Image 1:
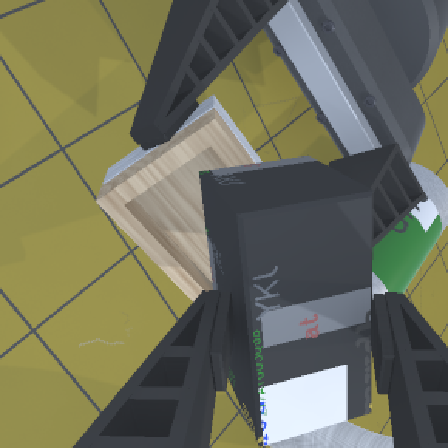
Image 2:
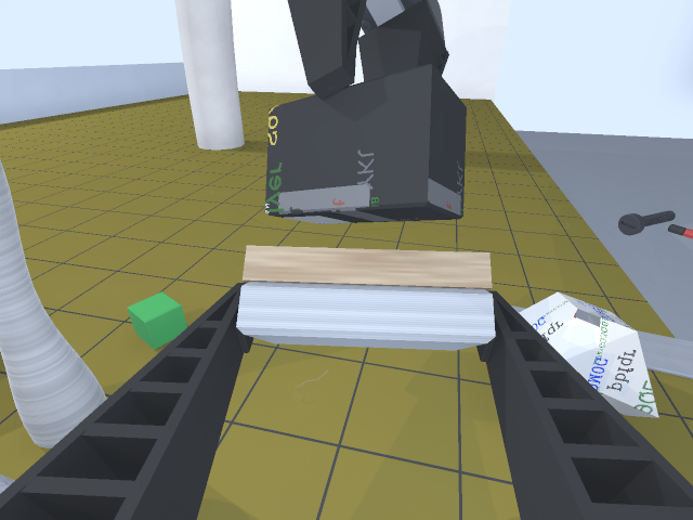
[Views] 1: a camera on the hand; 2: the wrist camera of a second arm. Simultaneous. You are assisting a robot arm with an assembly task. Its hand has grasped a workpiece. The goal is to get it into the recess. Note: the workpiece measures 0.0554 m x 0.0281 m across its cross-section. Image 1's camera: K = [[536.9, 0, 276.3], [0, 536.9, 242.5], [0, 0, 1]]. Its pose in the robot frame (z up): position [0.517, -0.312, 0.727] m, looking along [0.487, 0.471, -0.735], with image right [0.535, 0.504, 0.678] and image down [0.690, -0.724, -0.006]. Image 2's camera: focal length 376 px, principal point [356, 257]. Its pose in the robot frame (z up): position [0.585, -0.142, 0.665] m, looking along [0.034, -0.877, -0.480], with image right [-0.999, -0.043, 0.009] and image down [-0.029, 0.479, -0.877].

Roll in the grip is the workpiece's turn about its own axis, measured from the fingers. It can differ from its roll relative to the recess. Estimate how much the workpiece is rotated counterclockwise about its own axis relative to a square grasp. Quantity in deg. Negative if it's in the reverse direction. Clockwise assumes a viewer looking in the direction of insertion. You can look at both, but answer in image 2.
3

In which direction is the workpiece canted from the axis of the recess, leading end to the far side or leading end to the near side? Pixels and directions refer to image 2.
far side

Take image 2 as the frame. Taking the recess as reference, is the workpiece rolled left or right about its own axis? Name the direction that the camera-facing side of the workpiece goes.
left

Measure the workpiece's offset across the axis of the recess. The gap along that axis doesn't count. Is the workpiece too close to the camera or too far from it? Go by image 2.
Too close

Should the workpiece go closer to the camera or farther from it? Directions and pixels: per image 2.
Farther

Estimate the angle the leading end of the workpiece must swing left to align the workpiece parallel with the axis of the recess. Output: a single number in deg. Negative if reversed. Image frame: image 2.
0

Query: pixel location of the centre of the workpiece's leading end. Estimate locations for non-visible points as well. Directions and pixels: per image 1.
[262, 264]

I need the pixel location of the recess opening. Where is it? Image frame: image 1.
[228, 248]

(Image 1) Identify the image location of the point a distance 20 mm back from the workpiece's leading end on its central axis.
[288, 296]

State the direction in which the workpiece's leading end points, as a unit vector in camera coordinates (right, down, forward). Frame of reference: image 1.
[-0.33, -0.35, 0.88]

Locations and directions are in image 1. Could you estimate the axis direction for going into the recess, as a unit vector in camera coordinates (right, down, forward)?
[-0.12, -0.51, 0.85]

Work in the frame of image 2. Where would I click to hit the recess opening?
[366, 267]

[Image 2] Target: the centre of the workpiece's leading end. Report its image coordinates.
[361, 217]

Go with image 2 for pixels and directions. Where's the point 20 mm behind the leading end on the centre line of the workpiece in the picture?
[363, 153]

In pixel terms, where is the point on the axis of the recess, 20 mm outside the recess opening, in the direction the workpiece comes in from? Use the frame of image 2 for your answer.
[368, 210]

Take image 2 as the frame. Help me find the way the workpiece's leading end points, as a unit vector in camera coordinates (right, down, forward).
[-0.04, 1.00, -0.02]

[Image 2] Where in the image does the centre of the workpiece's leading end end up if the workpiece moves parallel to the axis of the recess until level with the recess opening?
[359, 259]

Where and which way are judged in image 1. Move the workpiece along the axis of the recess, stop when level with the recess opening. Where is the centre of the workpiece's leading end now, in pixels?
[257, 238]

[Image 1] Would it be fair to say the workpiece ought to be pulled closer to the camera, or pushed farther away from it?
pushed
